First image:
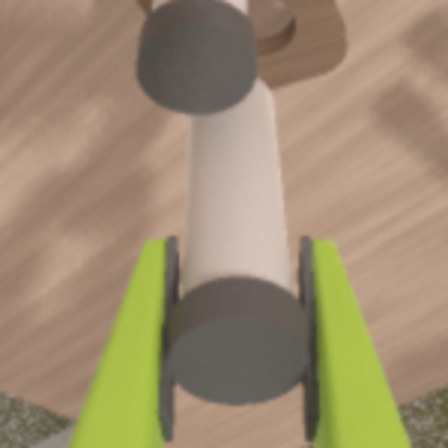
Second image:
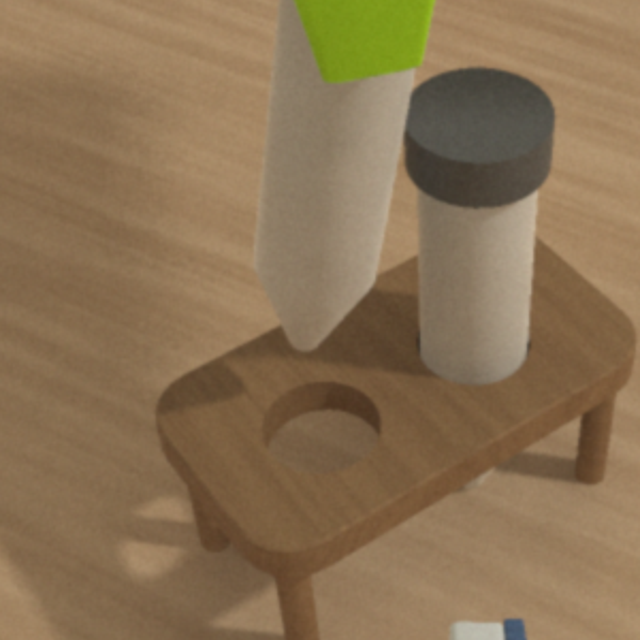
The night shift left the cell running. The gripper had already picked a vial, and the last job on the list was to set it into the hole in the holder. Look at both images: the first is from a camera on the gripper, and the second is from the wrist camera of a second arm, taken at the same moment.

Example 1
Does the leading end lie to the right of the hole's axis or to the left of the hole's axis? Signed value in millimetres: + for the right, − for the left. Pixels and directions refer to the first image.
-5
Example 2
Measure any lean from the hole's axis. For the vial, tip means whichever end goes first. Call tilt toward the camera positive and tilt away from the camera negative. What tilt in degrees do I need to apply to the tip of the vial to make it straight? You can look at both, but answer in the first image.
+10°
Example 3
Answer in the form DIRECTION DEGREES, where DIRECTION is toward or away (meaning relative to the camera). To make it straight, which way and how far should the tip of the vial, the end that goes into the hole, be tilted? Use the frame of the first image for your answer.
toward 10
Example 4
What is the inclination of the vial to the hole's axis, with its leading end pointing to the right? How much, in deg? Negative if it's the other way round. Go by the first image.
-1
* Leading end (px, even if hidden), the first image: x=230, y=66
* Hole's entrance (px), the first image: x=256, y=26
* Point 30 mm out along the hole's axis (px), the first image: x=259, y=130
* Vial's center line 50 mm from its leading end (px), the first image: x=235, y=239
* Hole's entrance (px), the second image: x=321, y=426
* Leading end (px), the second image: x=304, y=340
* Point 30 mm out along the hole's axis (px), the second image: x=305, y=270
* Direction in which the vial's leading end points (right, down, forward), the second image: [-0.18, 0.65, 0.74]
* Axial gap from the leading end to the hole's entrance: 12 mm
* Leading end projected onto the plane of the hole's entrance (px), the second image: x=310, y=398
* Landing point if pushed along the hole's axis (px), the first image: x=230, y=28
